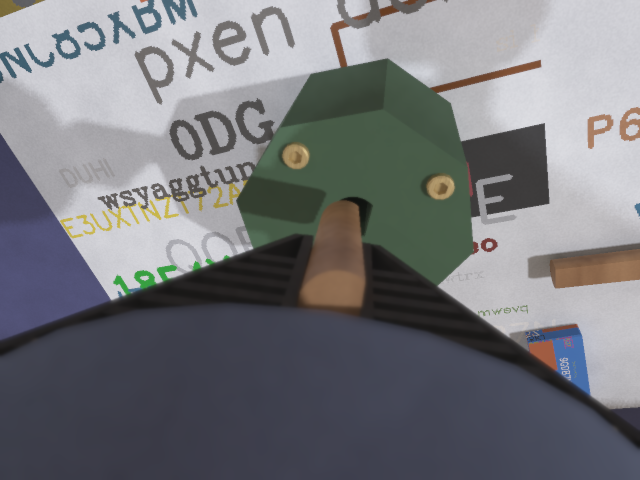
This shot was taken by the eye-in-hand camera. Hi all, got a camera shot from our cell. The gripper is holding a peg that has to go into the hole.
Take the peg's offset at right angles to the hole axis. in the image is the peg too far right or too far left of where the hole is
too far left
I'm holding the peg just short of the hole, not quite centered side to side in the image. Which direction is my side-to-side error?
Leftward.
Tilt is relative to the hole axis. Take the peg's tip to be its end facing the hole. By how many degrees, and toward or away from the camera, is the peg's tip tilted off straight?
19.6 degrees, away from the camera.
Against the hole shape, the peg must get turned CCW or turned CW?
CW
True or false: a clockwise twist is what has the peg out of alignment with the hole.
False
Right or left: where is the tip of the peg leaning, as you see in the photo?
left
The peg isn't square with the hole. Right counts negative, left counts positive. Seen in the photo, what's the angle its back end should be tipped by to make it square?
1.9°
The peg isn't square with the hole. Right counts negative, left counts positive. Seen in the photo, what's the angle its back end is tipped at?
-1.9°
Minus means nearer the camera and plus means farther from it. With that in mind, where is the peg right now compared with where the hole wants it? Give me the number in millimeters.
-4.8 mm
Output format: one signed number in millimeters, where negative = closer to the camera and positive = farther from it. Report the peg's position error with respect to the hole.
-4.8
